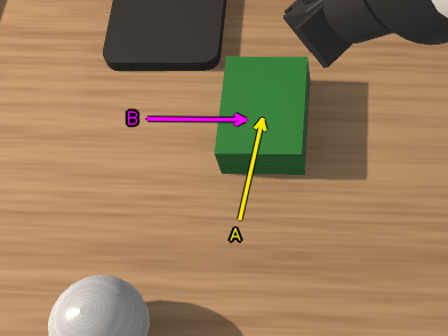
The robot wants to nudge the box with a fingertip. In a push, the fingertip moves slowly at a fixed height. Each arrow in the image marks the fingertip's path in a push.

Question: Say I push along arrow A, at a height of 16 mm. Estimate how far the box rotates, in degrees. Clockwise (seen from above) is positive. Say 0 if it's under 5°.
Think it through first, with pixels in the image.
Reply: The push goes from [239, 218] to [262, 119].
In the image, it goes mostly up.
The center of mass is at [265, 114].
The push's line passes through the center of mass.
Pushing up, through the center of mass, slides it with almost no turn.
Answer: 0
